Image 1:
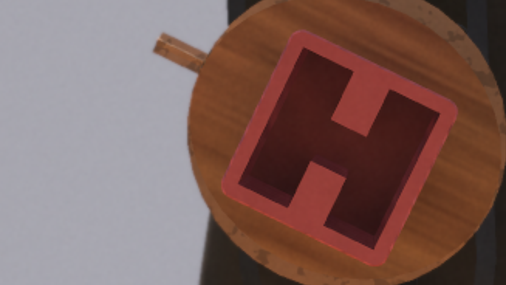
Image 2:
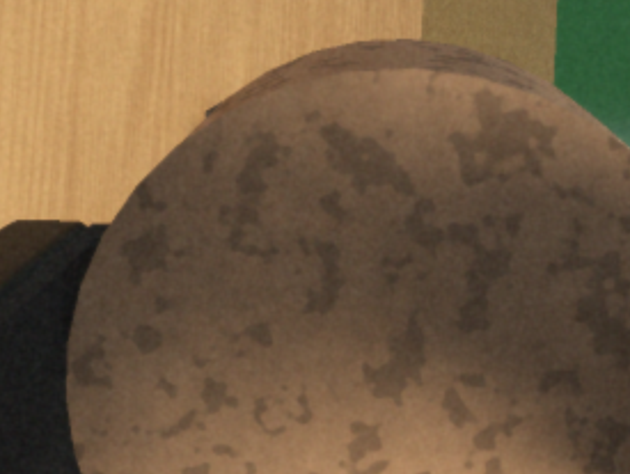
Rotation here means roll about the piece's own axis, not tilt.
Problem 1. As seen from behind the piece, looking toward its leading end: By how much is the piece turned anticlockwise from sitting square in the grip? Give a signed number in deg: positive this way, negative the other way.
28
